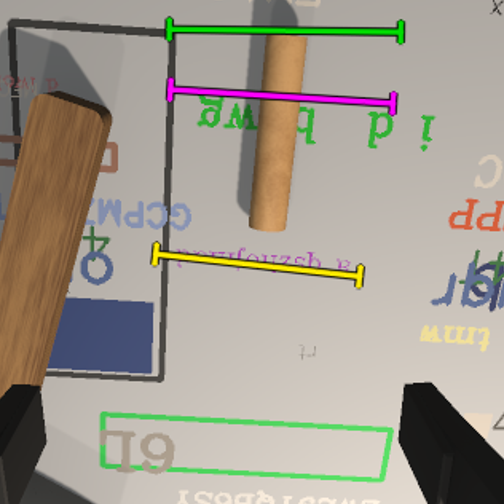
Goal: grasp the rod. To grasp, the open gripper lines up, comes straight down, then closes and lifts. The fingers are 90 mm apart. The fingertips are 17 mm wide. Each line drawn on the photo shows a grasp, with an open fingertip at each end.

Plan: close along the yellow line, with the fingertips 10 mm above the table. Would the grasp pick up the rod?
No.
